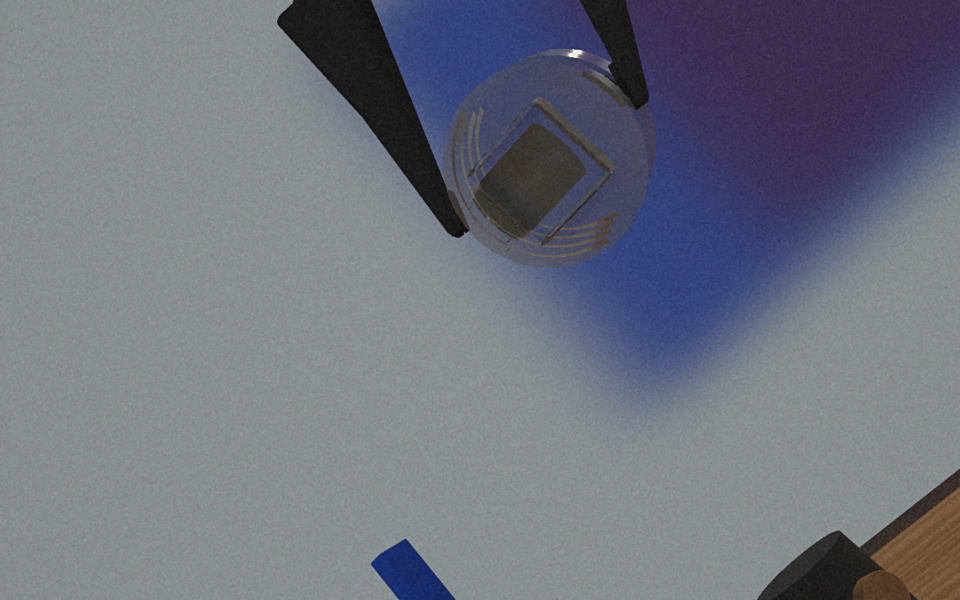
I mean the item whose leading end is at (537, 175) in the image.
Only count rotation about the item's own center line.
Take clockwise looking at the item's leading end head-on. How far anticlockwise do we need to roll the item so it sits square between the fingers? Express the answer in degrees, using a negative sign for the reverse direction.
-11

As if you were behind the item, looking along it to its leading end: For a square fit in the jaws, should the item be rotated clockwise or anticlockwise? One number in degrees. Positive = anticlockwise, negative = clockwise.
11
